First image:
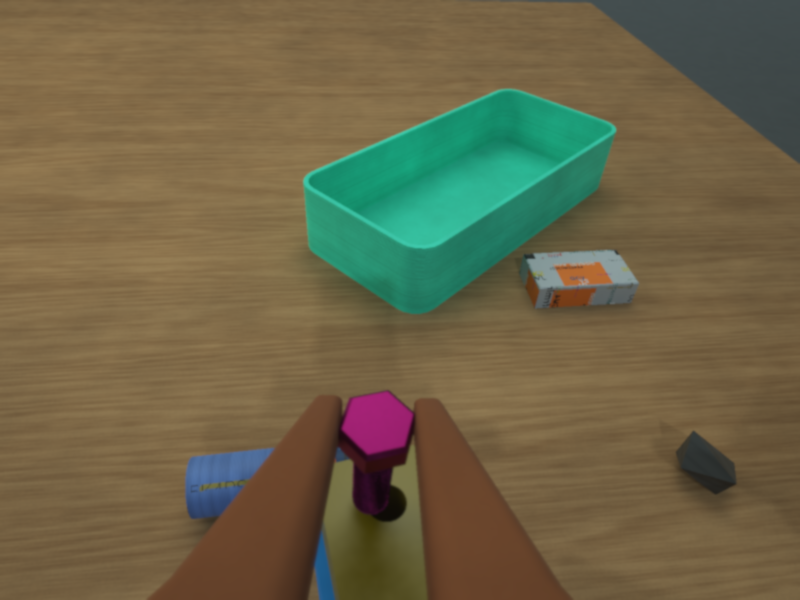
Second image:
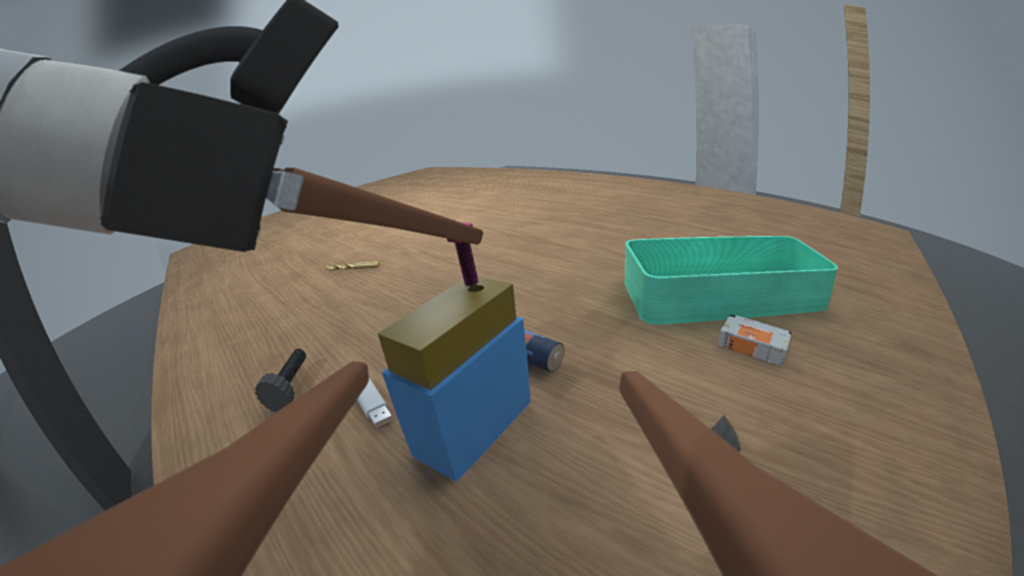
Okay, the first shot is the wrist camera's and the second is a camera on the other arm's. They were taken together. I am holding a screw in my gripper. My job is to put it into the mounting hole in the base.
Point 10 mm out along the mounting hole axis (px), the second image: [473, 270]
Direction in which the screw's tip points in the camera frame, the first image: [-0.08, 0.67, 0.74]
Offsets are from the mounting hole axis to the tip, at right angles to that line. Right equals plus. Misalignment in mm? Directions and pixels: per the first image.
-3.5 mm
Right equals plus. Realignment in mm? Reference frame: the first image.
3.5 mm
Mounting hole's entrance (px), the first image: [386, 502]
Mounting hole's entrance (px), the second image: [475, 288]
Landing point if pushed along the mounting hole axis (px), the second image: [472, 286]
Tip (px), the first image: [370, 497]
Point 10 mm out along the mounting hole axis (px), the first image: [387, 477]
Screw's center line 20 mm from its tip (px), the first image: [374, 453]
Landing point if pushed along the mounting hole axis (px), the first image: [370, 501]
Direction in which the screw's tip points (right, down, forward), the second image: [0.15, 0.83, 0.54]
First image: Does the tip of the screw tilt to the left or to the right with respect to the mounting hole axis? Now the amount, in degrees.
Left, 2°
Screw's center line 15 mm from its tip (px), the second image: [465, 257]
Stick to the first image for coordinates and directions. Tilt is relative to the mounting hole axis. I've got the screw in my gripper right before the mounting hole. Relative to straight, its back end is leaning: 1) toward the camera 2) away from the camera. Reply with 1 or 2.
1
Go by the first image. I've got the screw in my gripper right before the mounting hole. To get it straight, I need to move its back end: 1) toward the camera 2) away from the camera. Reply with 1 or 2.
2
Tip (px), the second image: [471, 283]
